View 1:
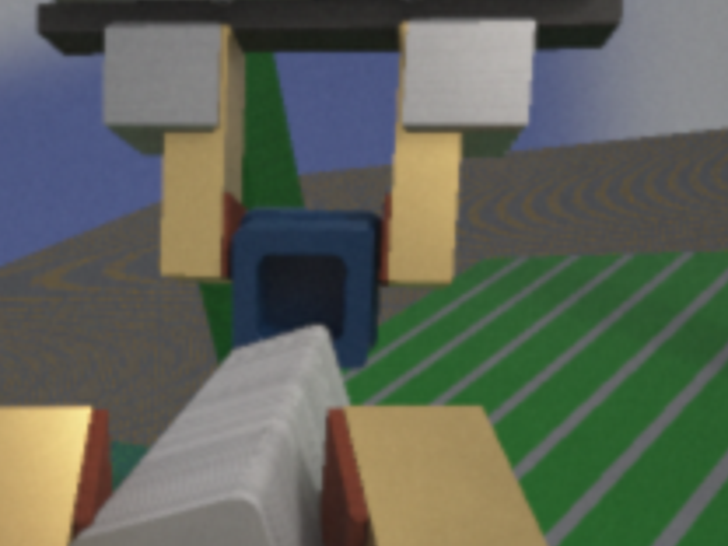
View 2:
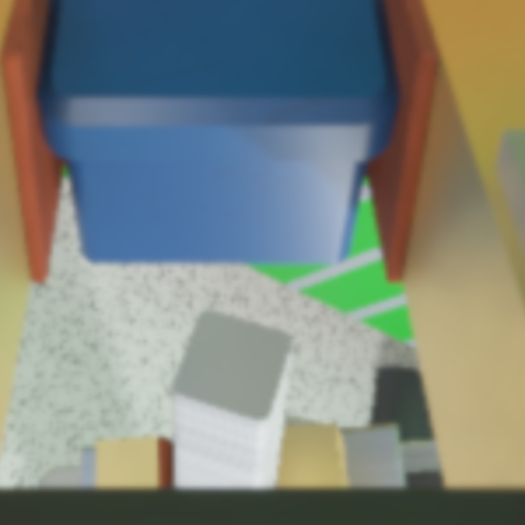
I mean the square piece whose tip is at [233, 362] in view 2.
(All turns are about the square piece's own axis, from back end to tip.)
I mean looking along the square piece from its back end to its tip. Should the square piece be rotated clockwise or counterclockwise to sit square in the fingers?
Clockwise
